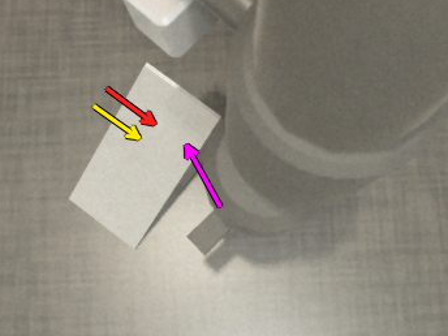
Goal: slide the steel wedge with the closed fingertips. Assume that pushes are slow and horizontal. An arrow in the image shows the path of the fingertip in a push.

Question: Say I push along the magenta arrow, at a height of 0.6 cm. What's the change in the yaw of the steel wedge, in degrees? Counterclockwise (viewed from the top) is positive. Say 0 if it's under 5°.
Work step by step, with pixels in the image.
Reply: The push goes from (219, 205) to (186, 146).
In the image, it goes mostly up.
The center of mass is at (155, 146). Projected to the push's height, it's at (157, 151).
The push's line passes right of the center of mass.
Pushing up, right of the center of mass, turns it counterclockwise.
Answer: 11
